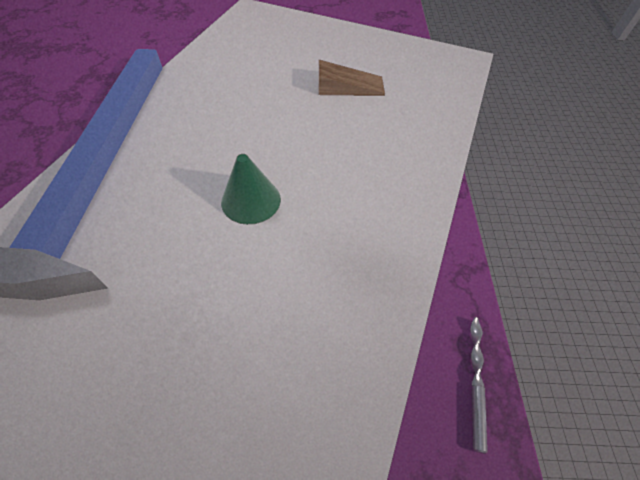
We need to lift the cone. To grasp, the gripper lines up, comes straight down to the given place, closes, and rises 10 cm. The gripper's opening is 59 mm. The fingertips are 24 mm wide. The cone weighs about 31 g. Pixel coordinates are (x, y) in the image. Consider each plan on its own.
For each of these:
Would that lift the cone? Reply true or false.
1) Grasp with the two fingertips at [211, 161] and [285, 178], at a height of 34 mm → true
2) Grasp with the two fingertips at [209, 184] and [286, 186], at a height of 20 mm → true
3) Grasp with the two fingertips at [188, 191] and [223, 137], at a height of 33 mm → false
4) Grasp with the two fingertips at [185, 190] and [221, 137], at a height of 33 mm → false
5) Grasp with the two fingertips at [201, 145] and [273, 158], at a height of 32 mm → false
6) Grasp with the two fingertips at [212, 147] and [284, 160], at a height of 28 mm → false
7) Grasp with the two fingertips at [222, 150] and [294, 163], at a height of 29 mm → false
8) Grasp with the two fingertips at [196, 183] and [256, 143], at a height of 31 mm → false
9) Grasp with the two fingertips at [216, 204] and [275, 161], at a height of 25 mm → true
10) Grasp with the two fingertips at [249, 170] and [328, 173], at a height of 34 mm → false
